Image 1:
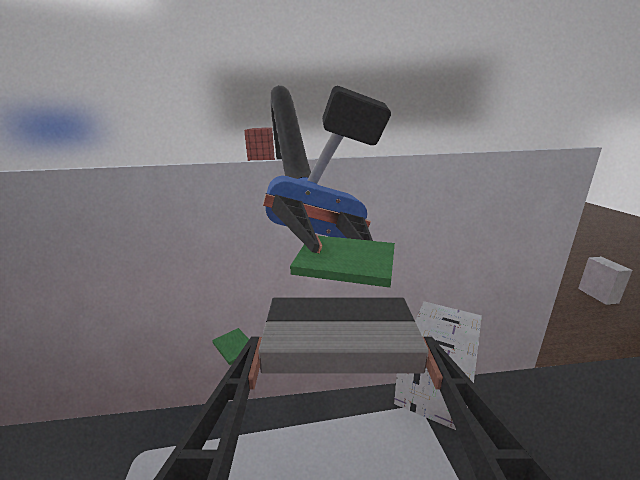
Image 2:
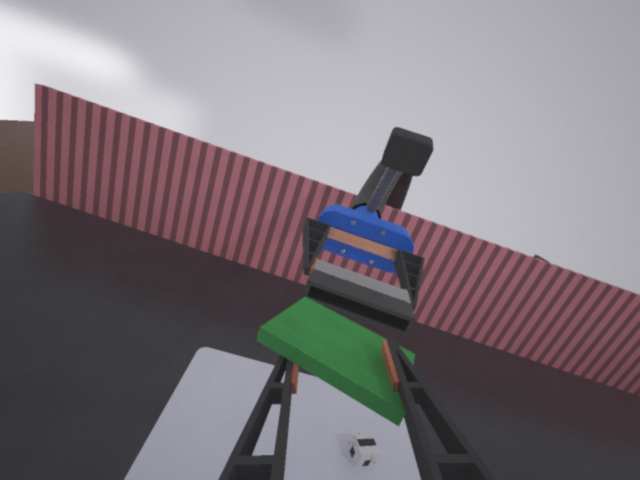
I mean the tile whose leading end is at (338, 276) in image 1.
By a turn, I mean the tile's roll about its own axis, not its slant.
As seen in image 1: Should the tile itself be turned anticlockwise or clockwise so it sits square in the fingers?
clockwise
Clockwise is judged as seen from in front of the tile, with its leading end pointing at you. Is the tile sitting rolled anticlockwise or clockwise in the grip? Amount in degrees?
anticlockwise, 21°
